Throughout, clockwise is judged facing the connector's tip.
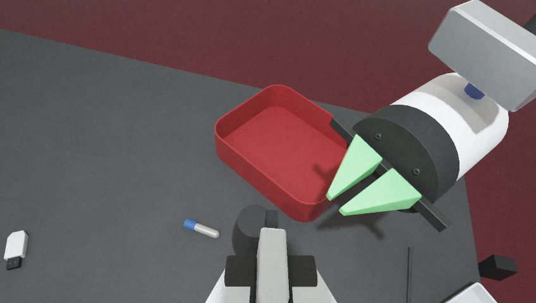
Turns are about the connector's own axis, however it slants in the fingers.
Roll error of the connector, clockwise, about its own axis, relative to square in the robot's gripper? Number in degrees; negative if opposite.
-7
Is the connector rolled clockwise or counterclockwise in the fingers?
counterclockwise
